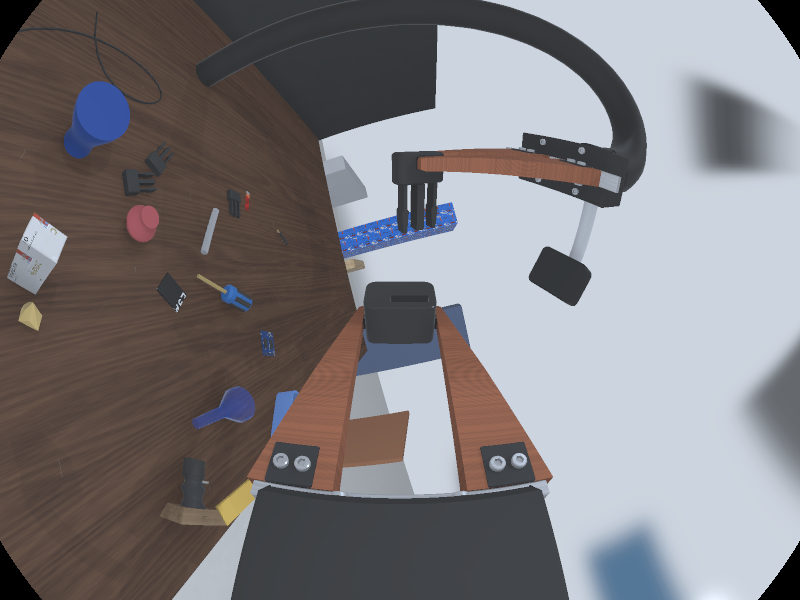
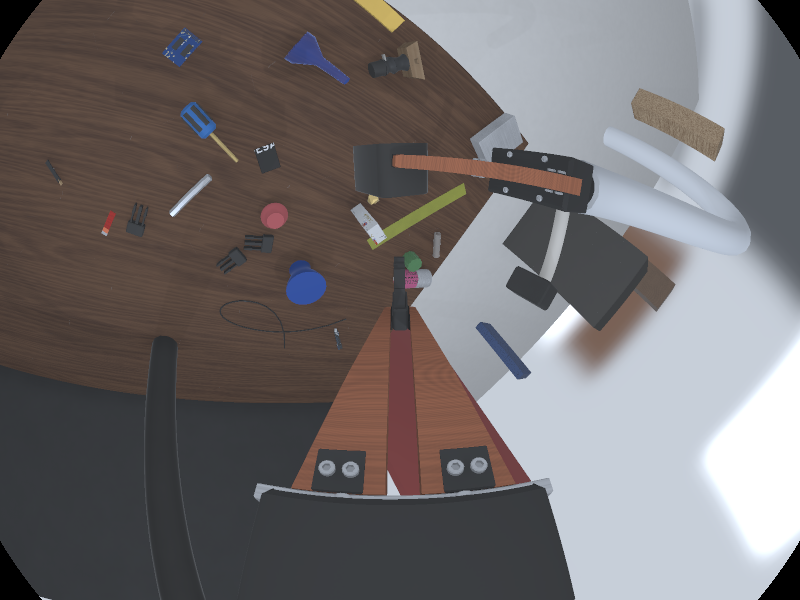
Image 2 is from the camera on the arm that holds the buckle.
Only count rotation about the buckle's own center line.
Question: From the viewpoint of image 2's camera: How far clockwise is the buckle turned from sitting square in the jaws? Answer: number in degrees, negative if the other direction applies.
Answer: 0
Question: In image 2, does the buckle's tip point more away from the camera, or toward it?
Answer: toward
